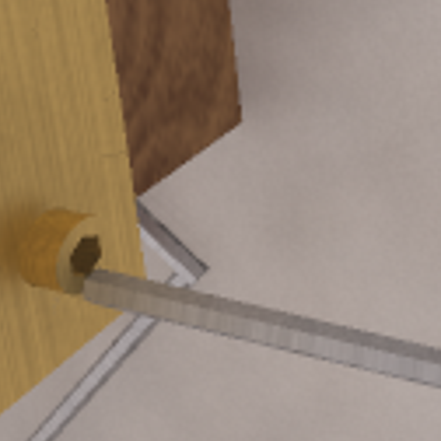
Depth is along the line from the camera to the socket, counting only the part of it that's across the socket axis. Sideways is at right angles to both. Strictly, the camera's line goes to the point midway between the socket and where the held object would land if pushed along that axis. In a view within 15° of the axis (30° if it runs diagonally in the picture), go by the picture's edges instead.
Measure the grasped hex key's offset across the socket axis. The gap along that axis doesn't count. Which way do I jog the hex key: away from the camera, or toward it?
toward

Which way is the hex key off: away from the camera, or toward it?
away

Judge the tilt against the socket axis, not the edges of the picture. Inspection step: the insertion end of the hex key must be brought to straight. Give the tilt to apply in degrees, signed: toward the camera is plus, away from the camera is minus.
-3°

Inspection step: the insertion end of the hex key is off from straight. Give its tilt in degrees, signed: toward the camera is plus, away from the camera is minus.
3°

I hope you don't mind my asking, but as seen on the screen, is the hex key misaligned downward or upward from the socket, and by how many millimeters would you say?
Downward, 2.3 mm

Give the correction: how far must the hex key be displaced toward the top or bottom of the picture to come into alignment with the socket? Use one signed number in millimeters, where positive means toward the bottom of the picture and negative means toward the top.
-2.3 mm

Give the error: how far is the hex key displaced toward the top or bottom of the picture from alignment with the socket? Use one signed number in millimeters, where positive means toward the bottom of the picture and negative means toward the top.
+2.3 mm
